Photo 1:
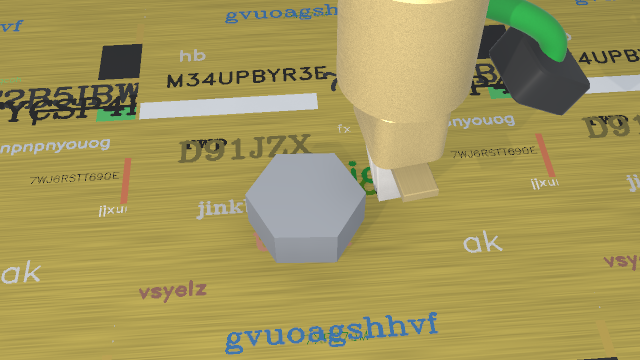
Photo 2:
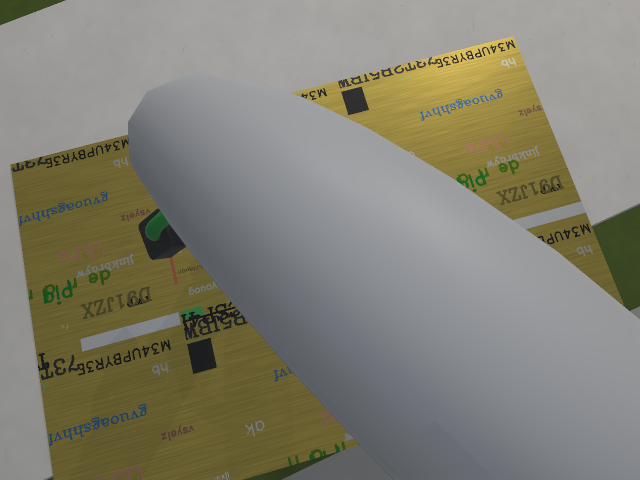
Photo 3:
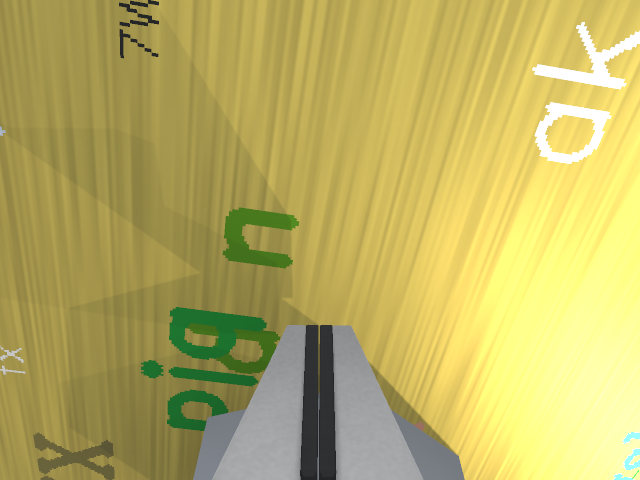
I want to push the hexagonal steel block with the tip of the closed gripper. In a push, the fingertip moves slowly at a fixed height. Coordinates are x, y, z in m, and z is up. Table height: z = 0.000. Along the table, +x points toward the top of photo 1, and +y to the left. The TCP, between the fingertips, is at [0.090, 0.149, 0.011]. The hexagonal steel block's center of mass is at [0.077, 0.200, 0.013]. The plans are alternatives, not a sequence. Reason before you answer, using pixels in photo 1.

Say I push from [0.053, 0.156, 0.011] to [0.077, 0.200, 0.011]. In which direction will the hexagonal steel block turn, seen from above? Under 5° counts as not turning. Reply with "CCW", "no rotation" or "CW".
Center of mass: [306, 207]
Path: [382, 243] to [305, 208]
The line of the push goes through the center of mass.
That leaves almost no lever to turn it.
Answer: no rotation

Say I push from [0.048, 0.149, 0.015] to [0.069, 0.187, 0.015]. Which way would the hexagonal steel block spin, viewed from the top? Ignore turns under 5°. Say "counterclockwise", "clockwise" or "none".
Center of mass: [306, 207]
Path: [396, 246] to [327, 216]
Looking along the push, its line passes 0.001 m left of the center of mass.
That leaves almost no lever to turn it.
Answer: none

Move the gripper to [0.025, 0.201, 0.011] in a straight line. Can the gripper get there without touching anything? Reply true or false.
Path of the gripper's tip: [390, 192] to [302, 285]
Height above the table: 0.011 m to 0.011 m
After 0.010 m, a finger hits the hexagonal steel block at [365, 193].
Answer: false
